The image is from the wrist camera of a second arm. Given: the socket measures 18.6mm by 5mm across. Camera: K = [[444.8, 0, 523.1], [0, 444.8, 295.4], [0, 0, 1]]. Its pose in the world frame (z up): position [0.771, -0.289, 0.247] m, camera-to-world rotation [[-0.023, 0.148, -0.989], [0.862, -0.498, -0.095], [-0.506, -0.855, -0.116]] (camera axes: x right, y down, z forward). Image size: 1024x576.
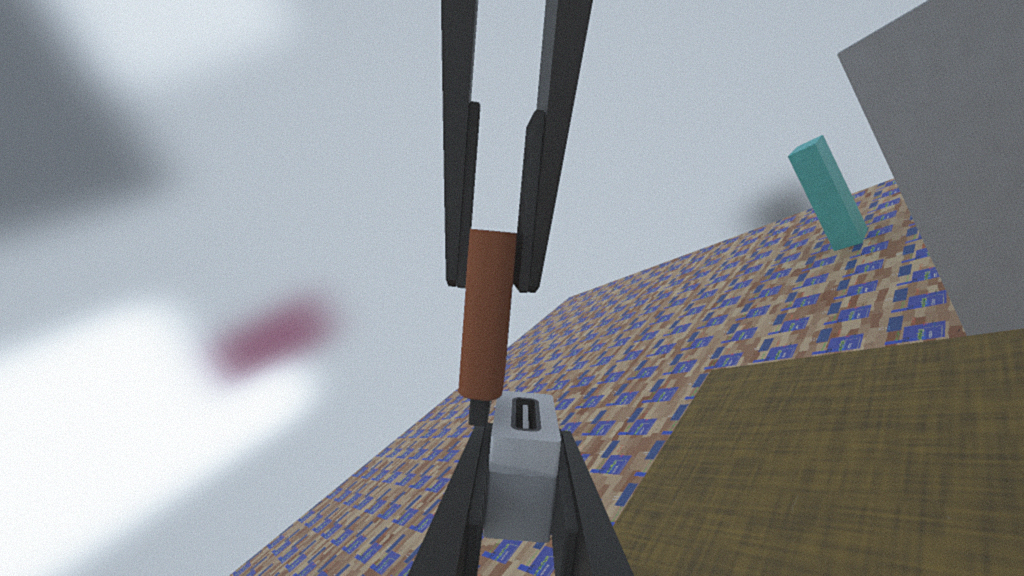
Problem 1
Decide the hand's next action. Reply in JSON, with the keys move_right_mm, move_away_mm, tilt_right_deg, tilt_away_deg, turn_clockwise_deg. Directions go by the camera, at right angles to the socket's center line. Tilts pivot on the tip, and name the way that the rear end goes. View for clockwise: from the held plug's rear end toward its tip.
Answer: {"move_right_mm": 11.0, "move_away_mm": 1.3, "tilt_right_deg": 0, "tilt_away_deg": 0, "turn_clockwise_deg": 0}

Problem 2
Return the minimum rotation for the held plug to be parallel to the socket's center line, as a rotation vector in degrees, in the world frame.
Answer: [0, 0, 0]

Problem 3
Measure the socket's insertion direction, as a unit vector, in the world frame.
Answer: [0.02, -0.58, -0.81]

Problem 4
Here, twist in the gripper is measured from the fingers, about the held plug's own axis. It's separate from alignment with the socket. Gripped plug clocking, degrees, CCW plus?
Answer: -7°

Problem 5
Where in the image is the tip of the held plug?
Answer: (481, 410)

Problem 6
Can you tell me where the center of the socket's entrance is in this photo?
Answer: (525, 412)

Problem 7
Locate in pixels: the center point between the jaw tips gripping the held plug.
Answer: (491, 286)

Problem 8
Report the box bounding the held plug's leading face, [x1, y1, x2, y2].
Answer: [467, 396, 492, 427]

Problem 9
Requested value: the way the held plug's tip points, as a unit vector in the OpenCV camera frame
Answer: [-0.09, 0.99, 0.13]

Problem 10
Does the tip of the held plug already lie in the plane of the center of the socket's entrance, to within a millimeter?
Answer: Yes

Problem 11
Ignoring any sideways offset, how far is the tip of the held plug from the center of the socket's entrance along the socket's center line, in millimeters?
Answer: 0.1 mm

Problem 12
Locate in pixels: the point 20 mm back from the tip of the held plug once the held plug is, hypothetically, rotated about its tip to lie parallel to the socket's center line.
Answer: (487, 330)

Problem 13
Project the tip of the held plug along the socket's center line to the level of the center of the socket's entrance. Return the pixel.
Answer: (481, 411)
